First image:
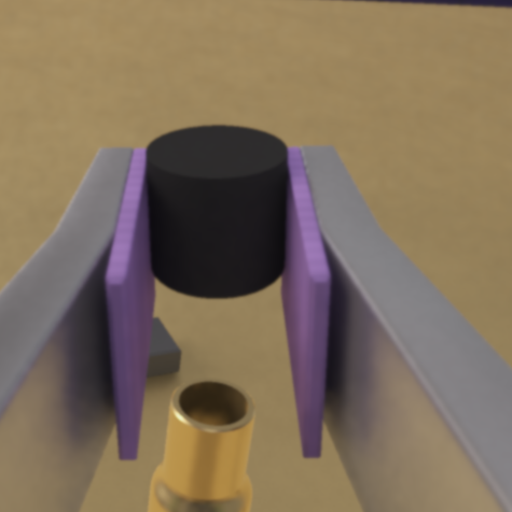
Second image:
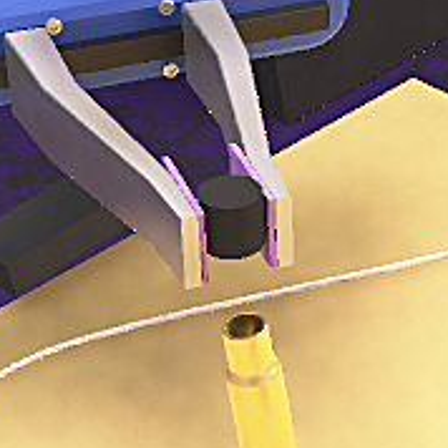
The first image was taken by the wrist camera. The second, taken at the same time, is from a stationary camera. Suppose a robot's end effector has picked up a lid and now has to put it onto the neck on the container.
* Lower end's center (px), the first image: (217, 265)
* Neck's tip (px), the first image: (213, 402)
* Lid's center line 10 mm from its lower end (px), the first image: (217, 191)
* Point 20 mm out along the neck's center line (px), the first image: (230, 277)
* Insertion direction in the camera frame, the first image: [-0.12, 0.91, 0.40]
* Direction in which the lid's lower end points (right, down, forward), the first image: [0.01, 0.91, 0.42]
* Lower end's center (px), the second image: (232, 242)
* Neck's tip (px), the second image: (244, 325)
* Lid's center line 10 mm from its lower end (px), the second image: (231, 209)
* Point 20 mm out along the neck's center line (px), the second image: (231, 264)
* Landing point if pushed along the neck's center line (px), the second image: (247, 315)
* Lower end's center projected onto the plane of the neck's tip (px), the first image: (197, 419)
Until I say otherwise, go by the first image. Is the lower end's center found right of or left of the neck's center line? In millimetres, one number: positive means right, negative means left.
-1.8
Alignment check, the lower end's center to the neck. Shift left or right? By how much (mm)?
1.8 mm right
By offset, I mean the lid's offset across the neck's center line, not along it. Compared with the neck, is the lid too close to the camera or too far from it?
Too close
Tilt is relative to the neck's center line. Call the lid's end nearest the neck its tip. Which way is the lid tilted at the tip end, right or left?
Right
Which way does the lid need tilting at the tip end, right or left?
Left
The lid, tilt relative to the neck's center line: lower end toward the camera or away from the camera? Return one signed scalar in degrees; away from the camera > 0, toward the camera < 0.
1
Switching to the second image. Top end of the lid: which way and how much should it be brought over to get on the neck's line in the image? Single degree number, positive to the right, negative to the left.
-7°
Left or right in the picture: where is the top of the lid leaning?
Right
